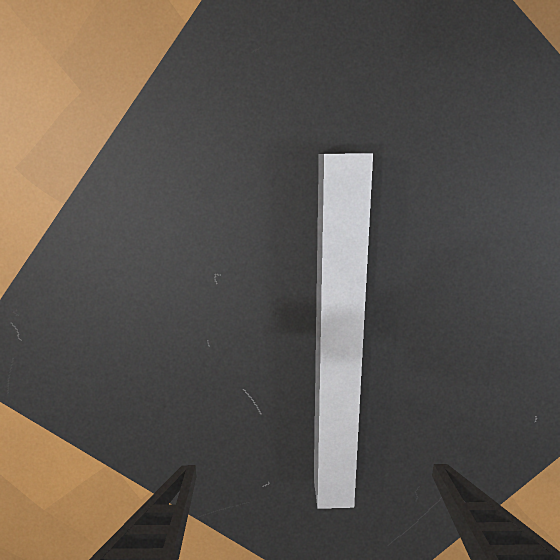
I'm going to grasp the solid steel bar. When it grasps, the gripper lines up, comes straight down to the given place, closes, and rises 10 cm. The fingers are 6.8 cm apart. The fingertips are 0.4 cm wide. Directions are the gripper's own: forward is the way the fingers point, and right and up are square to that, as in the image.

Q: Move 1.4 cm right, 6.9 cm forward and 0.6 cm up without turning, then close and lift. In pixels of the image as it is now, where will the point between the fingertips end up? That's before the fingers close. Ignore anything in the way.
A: (330, 344)

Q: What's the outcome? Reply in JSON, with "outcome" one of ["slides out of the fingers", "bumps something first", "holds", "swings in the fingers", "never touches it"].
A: {"outcome": "holds"}
